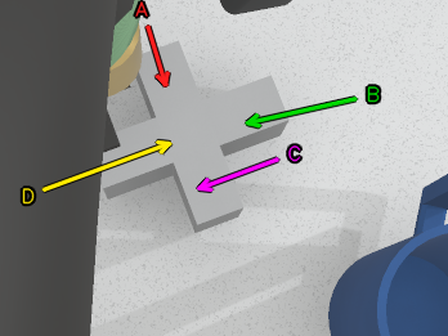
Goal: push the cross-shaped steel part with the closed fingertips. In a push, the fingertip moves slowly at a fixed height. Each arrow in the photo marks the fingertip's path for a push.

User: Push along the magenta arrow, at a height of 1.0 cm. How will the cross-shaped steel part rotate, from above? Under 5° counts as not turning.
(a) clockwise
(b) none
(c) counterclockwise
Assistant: a
